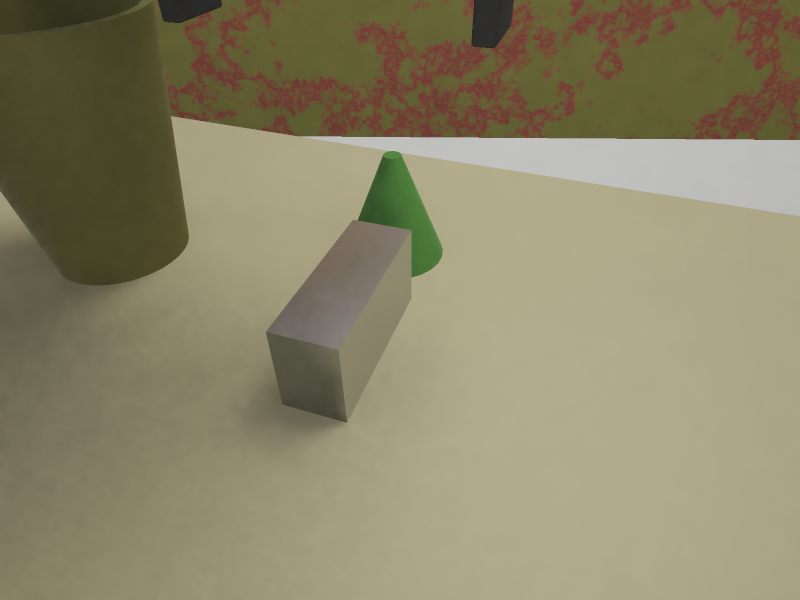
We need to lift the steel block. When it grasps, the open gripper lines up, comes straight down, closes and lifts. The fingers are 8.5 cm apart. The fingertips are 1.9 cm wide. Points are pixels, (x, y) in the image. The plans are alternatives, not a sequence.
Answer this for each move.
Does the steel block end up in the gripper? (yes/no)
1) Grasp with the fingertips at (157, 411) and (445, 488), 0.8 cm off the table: no
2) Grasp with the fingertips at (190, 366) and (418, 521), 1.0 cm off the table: no
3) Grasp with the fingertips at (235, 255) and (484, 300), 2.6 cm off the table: yes
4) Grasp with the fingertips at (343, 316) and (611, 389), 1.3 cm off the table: no
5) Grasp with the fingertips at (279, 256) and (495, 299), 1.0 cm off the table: yes
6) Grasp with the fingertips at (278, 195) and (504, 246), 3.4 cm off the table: no
